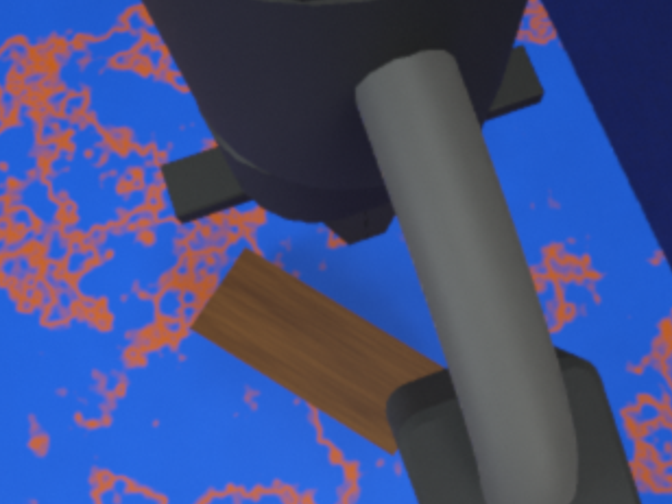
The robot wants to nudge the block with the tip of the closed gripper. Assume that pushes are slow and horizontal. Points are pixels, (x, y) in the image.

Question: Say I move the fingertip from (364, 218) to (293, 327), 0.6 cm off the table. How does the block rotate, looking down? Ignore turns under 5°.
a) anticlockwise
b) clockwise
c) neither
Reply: a
